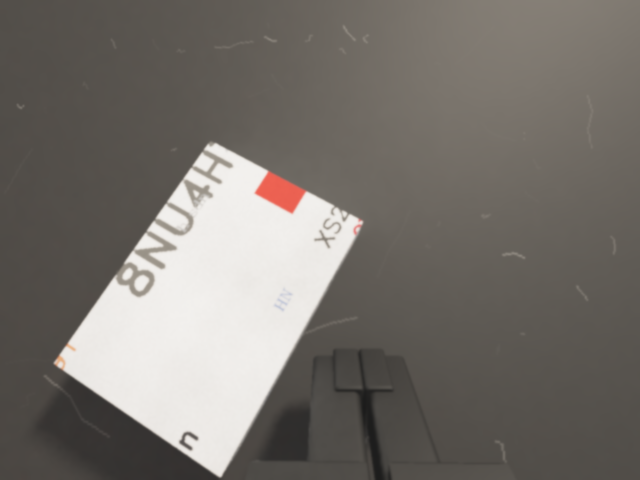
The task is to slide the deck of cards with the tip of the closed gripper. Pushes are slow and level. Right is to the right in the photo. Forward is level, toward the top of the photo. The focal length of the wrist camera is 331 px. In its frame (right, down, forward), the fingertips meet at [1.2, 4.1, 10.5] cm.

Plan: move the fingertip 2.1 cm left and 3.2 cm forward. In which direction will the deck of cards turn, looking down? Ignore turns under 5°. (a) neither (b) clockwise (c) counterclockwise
c
